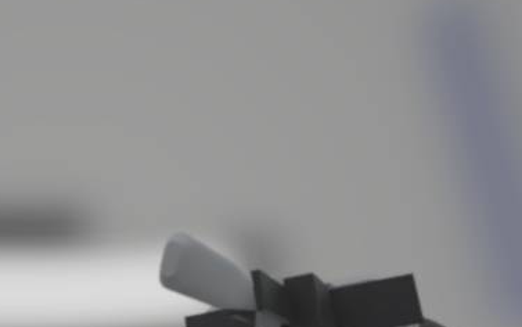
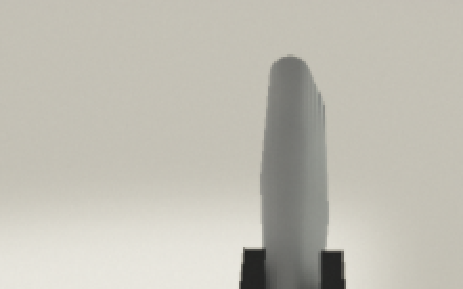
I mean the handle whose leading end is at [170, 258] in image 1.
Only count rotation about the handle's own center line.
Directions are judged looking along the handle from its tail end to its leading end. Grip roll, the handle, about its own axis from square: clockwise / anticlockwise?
Anticlockwise

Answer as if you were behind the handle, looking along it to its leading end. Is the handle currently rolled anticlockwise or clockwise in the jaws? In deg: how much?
Anticlockwise, 23 degrees

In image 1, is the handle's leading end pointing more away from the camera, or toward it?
Toward

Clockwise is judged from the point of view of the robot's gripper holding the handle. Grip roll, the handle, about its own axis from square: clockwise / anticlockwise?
Anticlockwise
